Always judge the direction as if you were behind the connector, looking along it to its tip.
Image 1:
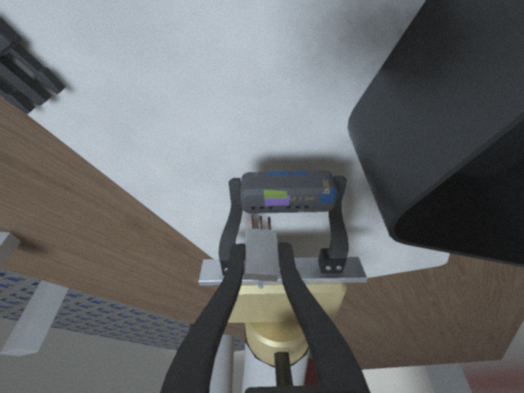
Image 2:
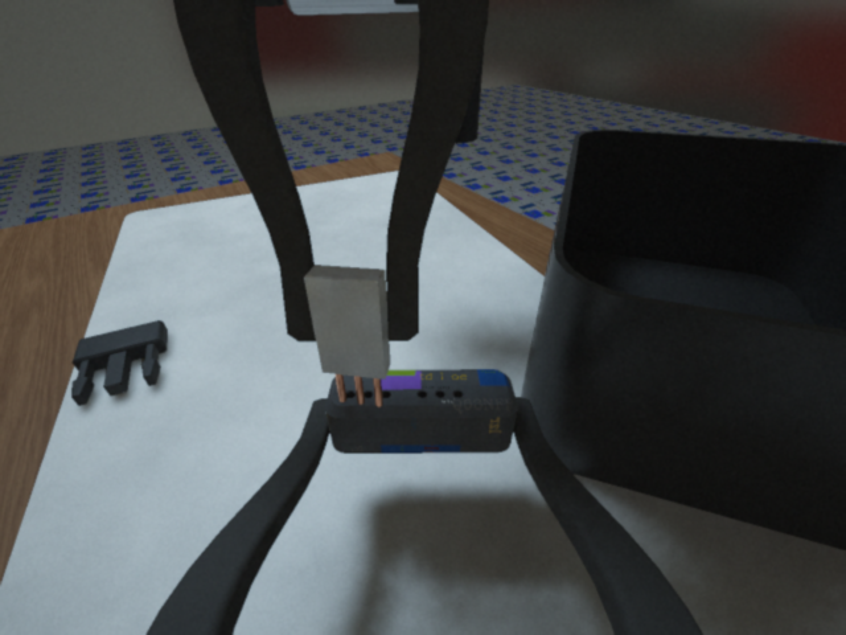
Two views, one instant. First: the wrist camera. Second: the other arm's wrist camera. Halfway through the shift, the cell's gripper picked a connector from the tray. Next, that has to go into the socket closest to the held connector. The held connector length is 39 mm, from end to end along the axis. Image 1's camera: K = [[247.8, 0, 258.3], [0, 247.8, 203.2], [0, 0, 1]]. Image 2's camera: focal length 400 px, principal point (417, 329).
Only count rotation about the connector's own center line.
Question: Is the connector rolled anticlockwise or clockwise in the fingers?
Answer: Clockwise
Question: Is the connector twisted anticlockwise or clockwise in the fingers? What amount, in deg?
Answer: Clockwise, 10 degrees
